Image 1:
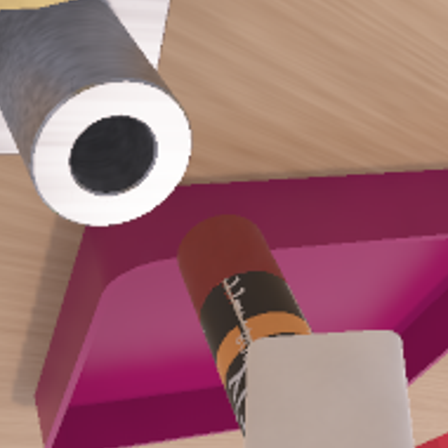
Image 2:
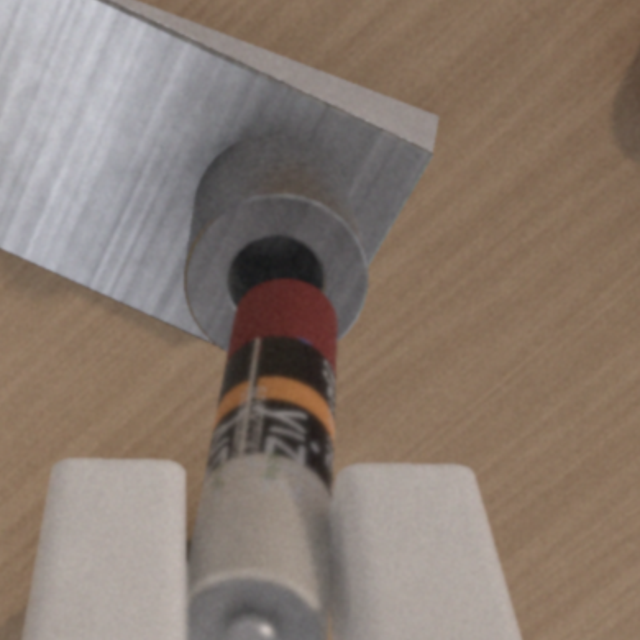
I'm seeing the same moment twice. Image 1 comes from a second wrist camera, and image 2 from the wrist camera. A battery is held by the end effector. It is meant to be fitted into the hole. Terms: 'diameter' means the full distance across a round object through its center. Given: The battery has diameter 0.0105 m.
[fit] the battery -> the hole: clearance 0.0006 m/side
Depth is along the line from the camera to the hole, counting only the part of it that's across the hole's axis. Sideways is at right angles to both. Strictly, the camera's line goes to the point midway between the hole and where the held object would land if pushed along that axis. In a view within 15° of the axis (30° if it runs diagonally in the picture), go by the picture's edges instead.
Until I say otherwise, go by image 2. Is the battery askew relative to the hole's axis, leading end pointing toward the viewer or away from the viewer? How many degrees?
toward, 6°
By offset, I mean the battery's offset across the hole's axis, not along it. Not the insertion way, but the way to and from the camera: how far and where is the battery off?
5.3 mm too close to the camera
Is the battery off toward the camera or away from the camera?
toward the camera
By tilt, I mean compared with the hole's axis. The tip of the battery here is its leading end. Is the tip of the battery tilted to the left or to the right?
The tip is tilted to the right.
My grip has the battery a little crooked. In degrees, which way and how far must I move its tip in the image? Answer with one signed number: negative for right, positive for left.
5°
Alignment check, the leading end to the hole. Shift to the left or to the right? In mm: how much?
left, 0.8 mm
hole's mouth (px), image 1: (114, 156)
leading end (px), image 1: (220, 250)
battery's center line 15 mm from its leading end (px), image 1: (255, 329)
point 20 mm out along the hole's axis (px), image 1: (163, 241)
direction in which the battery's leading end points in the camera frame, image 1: [-0.25, -0.61, 0.76]
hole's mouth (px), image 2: (275, 283)
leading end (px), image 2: (285, 323)
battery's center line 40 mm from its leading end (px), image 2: (256, 591)
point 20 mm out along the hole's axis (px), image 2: (279, 350)
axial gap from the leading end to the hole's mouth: 25.1 mm
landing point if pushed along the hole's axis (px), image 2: (279, 241)
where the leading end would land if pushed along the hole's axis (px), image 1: (151, 144)
